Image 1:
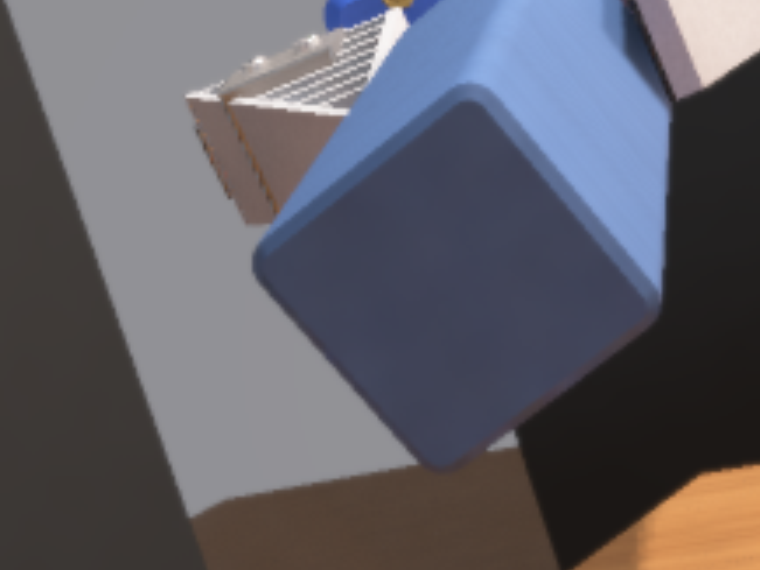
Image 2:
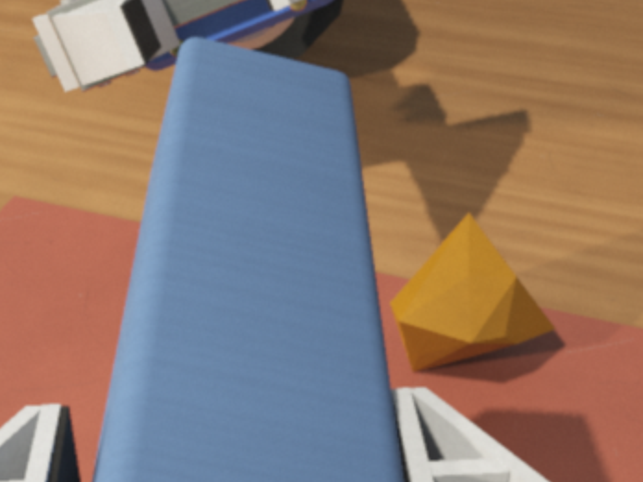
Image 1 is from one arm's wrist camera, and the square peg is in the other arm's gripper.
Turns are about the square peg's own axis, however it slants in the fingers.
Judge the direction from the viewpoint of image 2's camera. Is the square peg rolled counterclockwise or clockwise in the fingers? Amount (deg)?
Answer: 16° clockwise
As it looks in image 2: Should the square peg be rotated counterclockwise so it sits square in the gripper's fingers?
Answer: Yes
